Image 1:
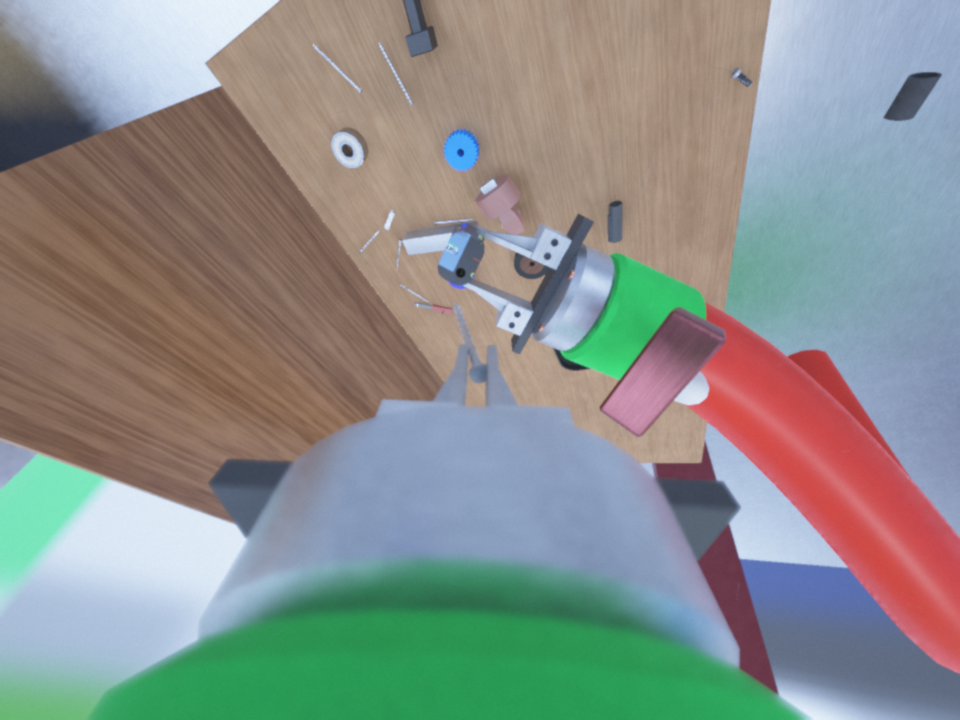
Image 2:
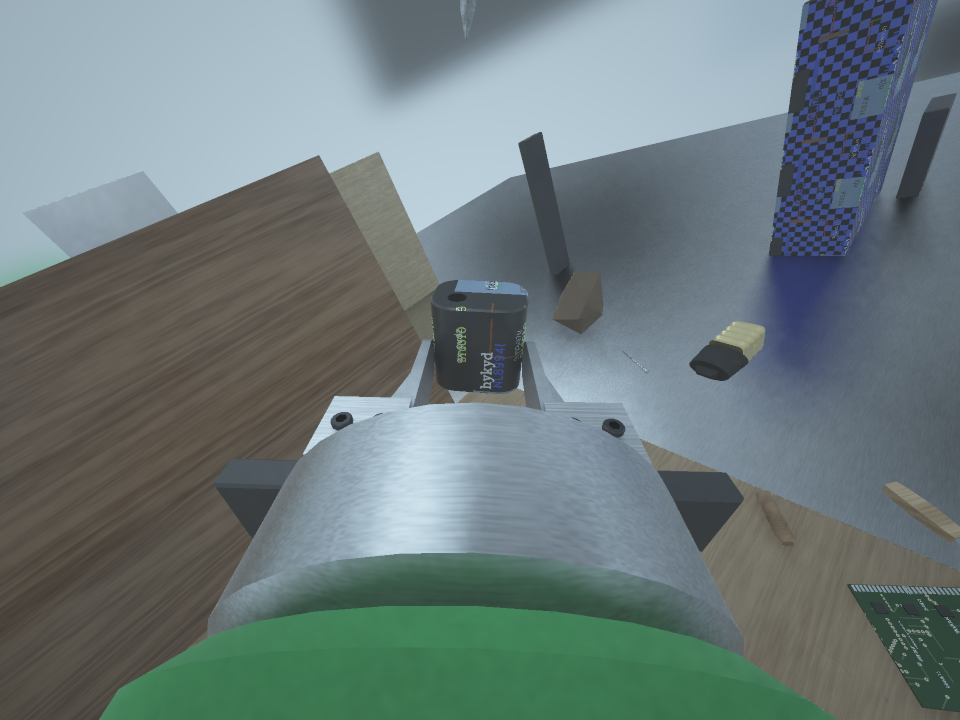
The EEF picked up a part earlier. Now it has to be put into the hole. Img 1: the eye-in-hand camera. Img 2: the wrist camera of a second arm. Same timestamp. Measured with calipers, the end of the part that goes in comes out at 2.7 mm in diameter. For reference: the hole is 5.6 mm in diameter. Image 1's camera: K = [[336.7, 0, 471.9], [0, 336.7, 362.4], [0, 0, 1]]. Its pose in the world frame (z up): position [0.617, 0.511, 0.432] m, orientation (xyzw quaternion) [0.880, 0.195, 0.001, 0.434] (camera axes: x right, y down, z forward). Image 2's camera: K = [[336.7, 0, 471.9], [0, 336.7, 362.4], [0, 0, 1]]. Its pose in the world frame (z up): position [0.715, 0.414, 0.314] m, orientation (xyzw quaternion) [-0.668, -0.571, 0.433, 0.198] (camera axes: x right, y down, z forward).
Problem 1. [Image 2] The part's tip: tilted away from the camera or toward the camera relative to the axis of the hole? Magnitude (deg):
11 degrees away
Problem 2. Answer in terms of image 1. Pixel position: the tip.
(455,303)
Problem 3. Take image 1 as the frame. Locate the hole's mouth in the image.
(460,272)
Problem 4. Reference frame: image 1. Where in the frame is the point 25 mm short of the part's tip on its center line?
(464,328)
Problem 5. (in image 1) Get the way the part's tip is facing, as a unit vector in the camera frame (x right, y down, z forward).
[-0.17, -0.50, 0.85]
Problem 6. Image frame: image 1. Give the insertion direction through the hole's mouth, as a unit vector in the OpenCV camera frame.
[0.03, -0.52, 0.86]
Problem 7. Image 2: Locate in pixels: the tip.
(466,39)
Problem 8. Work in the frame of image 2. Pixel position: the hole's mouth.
(457,297)
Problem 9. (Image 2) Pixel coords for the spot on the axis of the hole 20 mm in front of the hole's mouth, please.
(455,224)
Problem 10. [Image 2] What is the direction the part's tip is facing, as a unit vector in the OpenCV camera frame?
[-0.09, 0.68, 0.73]
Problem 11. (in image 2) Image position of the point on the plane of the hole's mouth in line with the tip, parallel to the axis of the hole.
(466,297)
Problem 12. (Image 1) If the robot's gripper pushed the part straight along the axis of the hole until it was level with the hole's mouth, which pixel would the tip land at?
(462,268)
